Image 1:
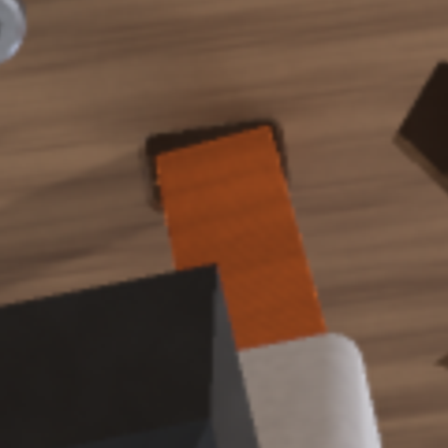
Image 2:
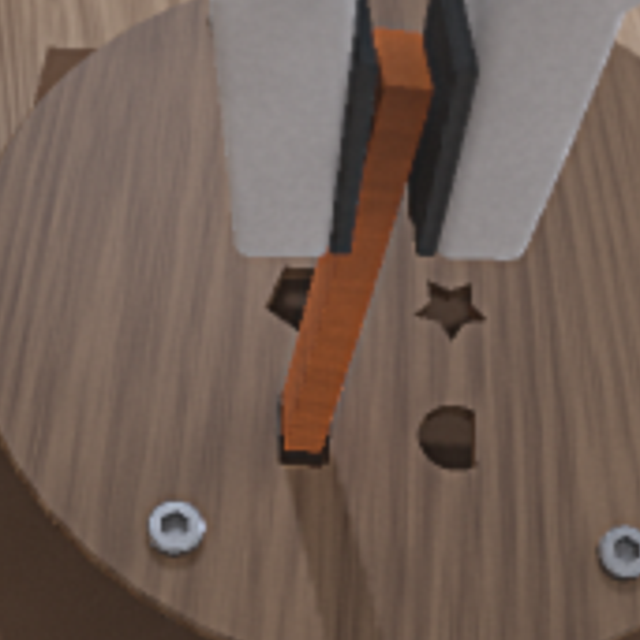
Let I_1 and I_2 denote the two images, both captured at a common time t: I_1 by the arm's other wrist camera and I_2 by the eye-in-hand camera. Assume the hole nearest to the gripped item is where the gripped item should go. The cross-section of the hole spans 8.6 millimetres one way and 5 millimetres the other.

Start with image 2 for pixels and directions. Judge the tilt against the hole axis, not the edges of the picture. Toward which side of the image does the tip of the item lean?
Left
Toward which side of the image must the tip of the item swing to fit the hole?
Right
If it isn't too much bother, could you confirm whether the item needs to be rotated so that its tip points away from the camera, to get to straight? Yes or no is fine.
Yes
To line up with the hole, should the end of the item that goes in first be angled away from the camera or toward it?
away
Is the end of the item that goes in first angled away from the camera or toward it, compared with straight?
toward
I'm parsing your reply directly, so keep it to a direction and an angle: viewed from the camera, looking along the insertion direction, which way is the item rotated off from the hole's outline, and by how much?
counterclockwise 3.8°
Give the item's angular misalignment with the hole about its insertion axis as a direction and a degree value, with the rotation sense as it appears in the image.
anticlockwise 3.8 deg
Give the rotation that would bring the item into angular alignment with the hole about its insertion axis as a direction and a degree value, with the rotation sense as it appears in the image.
clockwise 3.8 deg
